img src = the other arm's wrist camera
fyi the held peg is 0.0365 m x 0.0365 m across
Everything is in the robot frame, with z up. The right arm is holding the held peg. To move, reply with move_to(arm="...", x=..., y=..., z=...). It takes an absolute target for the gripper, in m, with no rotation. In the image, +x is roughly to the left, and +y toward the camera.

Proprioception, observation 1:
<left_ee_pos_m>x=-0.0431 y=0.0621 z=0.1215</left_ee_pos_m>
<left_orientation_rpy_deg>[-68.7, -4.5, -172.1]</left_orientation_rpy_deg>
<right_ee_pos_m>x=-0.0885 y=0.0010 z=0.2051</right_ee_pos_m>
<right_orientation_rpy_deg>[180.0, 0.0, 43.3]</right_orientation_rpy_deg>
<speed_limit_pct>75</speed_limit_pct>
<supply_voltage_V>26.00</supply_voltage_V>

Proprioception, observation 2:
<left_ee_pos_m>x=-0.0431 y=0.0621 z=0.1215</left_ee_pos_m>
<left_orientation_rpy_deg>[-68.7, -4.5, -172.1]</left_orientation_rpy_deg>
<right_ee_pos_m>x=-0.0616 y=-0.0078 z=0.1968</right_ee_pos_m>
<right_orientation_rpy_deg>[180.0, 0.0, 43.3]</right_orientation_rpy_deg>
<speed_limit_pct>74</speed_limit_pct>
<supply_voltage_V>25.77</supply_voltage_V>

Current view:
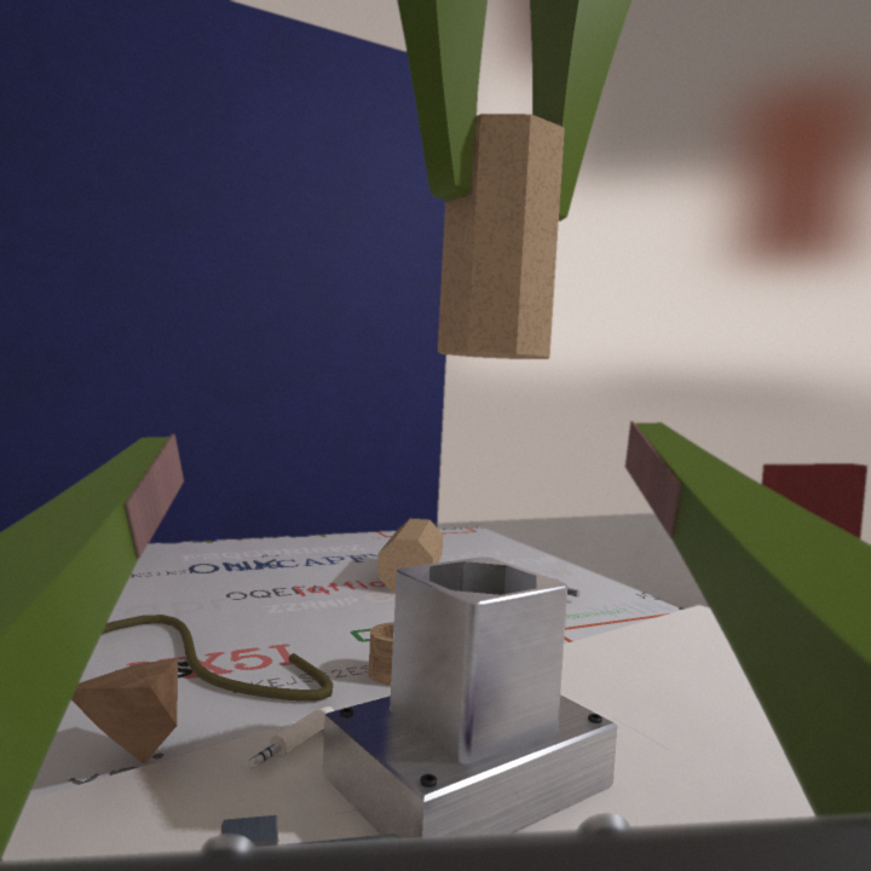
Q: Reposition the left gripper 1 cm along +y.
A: move_to(arm="left", x=-0.0431, y=0.0721, z=0.1215)
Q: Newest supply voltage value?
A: 25.77 V
